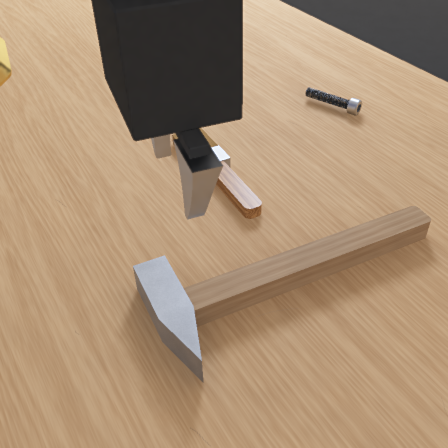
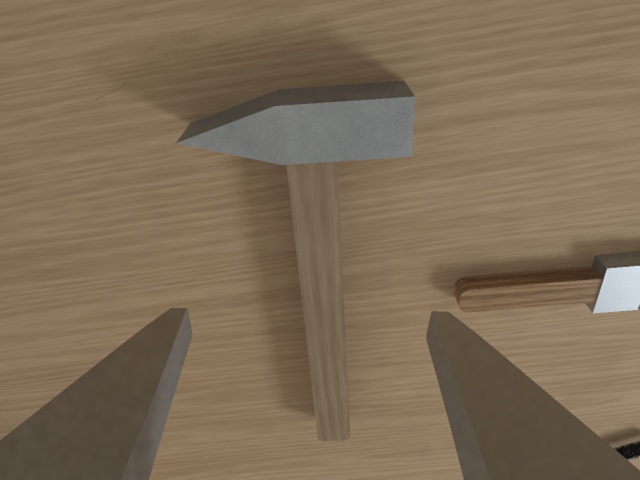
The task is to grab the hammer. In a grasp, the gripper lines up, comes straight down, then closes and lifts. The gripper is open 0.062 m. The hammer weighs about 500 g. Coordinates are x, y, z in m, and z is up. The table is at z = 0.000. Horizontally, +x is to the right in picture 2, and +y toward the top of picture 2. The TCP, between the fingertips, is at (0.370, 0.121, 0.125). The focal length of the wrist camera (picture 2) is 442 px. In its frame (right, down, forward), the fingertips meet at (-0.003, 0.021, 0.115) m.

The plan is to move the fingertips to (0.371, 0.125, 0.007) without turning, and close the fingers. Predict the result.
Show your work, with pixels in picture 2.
Open fingertips: (250, 139) and (380, 142)
Their height above the table: 0.007 m
Way in: a finger hits the hammer at (385, 157).
Answer: A finger hits the hammer on the way in.

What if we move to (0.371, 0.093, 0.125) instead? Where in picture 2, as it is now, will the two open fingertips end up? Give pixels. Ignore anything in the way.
(210, 390) and (420, 392)

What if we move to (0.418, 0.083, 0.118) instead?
(364, 390) and (556, 391)

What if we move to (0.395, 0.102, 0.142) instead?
(287, 424) and (532, 426)

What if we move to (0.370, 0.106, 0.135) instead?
(190, 388) and (428, 390)
